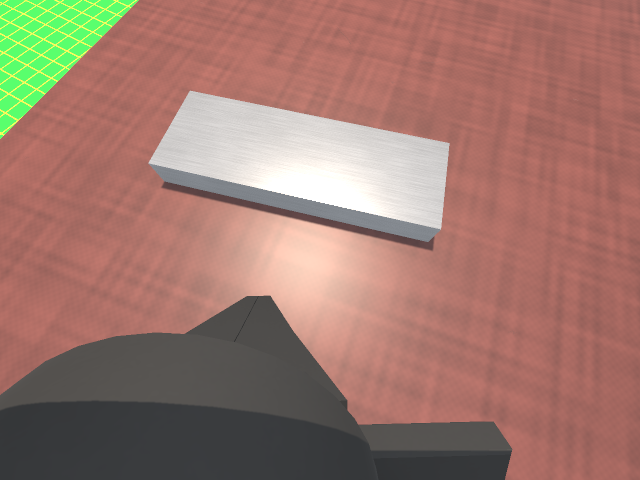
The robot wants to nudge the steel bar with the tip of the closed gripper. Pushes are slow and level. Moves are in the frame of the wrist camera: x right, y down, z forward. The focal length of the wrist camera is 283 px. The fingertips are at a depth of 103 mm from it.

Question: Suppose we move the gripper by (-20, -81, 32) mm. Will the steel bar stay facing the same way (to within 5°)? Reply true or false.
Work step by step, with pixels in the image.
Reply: The push goes from (259, 302) to (232, 116).
In the image, it goes mostly up.
The center of mass is at (303, 162).
The push's line passes left of the center of mass.
Pushing up, left of the center of mass, turns it clockwise.
Answer: false
